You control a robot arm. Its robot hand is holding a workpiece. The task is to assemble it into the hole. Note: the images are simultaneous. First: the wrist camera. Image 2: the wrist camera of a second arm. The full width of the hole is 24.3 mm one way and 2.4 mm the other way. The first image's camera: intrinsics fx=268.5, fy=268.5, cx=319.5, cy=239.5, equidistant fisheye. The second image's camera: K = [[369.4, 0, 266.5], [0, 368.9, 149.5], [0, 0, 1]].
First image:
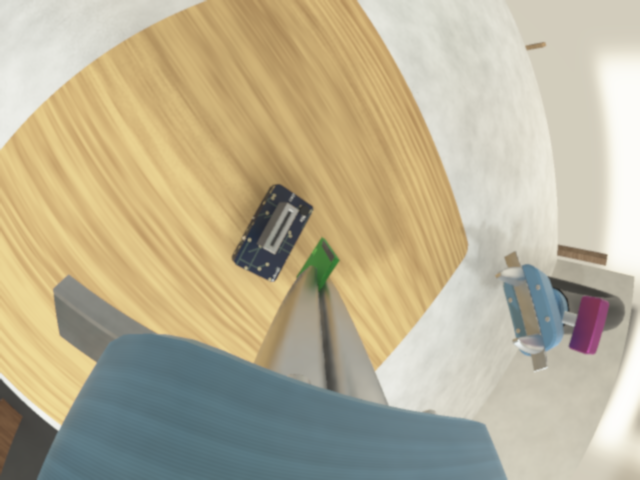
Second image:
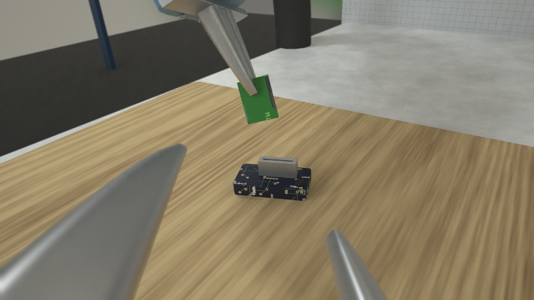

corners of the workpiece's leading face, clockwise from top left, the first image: [321, 236], [325, 238], [299, 278], [296, 276]
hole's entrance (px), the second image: [277, 159]
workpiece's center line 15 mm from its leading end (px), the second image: [258, 101]
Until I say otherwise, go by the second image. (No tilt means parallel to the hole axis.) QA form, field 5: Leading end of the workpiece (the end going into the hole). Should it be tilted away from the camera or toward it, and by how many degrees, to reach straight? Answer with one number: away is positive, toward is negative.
18°
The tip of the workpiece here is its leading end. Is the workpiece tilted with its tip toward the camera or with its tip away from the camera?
It's tilted 18° with its tip toward the camera.
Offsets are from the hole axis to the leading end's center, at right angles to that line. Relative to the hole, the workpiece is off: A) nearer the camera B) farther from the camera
A
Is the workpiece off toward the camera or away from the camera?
toward the camera
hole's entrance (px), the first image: [281, 228]
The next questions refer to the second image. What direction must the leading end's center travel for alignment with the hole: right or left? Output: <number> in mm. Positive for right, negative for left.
+9.7
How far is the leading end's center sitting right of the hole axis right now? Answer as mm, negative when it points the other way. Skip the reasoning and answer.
-9.7
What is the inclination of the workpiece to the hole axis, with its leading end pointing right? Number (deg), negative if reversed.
+12
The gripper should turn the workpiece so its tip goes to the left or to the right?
So the tip goes to the left.
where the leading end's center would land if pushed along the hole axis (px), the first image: [282, 245]
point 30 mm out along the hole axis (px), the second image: [276, 125]
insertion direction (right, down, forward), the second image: [0.05, 0.87, 0.49]
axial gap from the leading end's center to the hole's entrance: 36.6 mm
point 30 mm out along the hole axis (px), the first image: [303, 235]
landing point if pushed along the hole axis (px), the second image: [265, 162]
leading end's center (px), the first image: [310, 258]
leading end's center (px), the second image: [263, 120]
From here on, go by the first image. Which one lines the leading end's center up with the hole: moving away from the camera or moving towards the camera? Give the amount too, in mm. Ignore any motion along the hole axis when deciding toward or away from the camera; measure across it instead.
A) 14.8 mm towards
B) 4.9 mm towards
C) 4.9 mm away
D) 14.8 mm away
B
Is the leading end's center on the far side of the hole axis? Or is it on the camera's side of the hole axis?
far side
